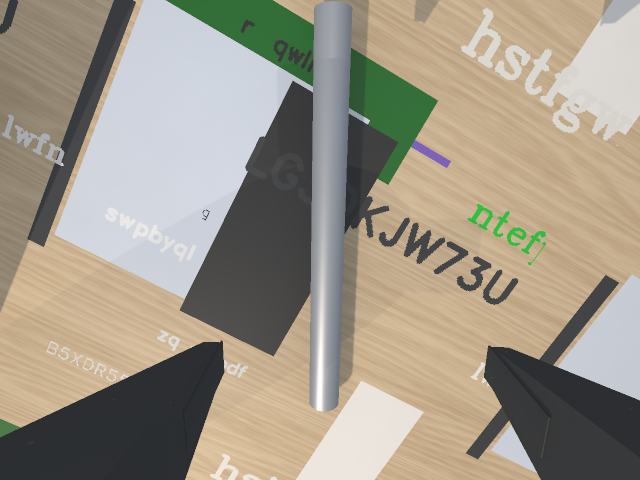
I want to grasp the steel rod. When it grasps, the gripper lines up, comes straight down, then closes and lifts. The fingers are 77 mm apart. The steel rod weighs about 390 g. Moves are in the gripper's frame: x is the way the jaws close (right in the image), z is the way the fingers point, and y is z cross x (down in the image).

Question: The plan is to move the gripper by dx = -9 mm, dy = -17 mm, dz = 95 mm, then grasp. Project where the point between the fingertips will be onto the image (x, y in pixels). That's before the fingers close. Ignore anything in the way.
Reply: [324, 231]

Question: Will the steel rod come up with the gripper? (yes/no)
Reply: yes
